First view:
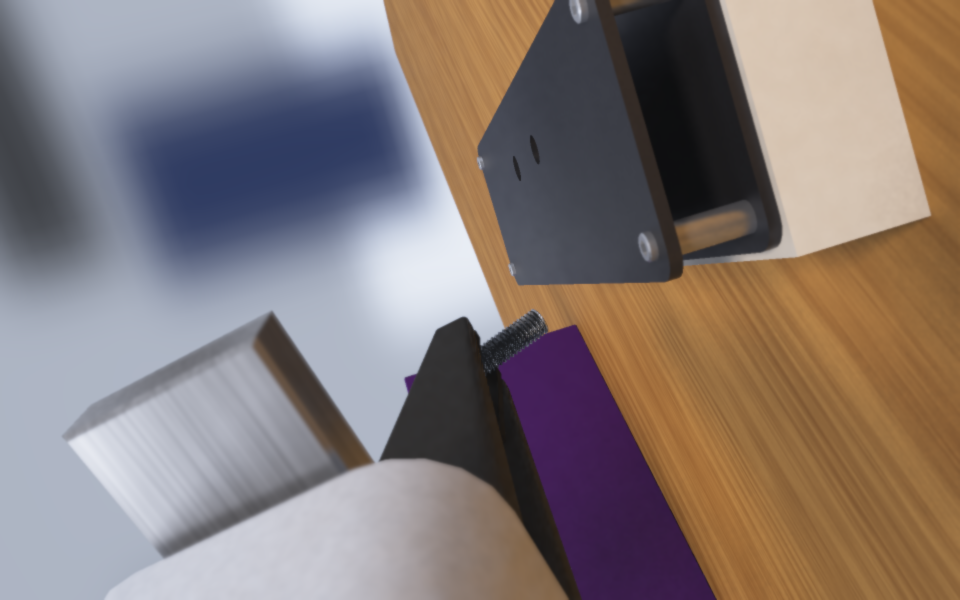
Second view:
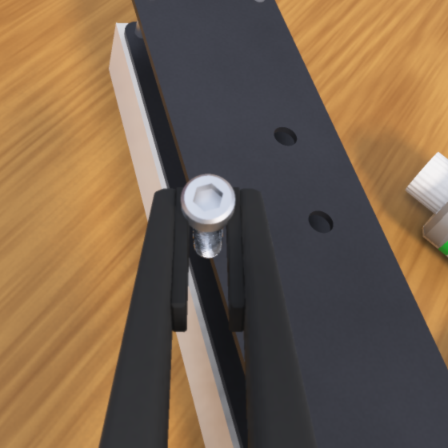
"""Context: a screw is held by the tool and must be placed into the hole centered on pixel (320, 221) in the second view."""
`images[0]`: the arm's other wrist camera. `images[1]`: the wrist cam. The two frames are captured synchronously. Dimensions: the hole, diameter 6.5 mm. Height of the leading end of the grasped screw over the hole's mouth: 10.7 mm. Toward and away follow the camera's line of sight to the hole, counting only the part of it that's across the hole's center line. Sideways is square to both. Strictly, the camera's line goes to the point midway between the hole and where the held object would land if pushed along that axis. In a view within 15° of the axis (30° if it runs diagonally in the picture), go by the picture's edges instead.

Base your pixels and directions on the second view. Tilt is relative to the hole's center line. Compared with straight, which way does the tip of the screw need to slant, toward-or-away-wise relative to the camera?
Toward the camera
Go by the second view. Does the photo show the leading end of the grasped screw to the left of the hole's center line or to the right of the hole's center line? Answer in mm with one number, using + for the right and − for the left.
-19.0
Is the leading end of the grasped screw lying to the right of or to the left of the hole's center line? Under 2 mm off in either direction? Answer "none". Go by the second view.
left
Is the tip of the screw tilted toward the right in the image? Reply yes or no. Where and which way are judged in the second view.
yes
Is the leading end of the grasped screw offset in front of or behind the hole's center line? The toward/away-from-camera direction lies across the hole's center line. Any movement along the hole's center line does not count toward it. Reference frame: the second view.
in front
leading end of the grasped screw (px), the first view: (540, 320)
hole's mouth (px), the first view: (534, 149)
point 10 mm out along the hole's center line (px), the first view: (490, 162)
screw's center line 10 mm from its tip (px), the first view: (501, 347)
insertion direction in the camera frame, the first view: [0.95, -0.29, 0.09]
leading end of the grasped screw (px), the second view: (208, 245)
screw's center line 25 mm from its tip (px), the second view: (208, 199)
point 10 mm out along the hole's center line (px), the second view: (337, 198)
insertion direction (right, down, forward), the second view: [-0.24, 0.55, 0.80]
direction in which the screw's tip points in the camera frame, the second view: [0.00, 0.37, 0.93]
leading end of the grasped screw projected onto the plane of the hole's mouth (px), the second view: (196, 269)
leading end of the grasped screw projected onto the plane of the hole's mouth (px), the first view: (589, 305)
